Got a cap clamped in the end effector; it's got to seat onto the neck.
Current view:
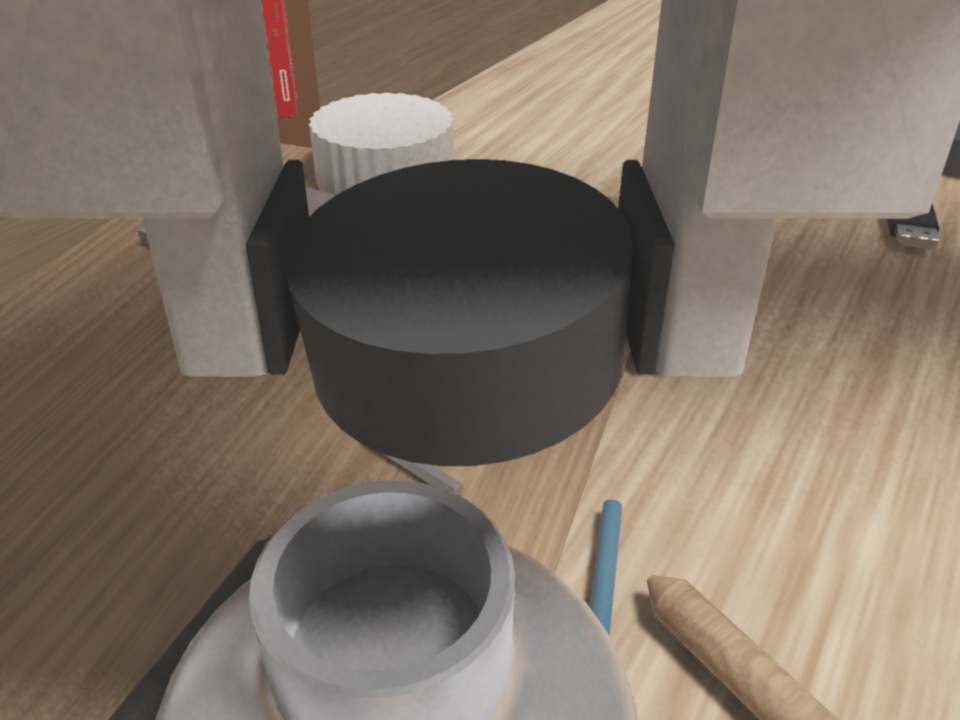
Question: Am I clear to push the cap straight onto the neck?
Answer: Not yet. Swing the cap's tail end 4 degrees to the right and 3 degrees further from the camera, pivoting on its leading end. Shift the cap 11 mm to the left and 13 mm nearer to the camera. Then push it straight on.

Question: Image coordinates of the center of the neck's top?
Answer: (383, 572)

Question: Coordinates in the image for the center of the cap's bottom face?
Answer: (467, 351)

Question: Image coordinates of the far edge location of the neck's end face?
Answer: (383, 480)

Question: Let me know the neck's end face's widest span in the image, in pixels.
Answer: 257 px

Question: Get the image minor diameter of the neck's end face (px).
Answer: 206 px

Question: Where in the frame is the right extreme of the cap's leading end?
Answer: (620, 337)

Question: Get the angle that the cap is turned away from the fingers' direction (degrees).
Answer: 7 degrees

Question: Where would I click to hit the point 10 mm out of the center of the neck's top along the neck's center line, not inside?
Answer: (377, 515)

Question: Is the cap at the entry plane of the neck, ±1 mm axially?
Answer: No

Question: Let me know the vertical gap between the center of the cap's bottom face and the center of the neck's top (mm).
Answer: 22 mm

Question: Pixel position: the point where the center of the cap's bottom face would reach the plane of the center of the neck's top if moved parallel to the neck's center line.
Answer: (467, 488)
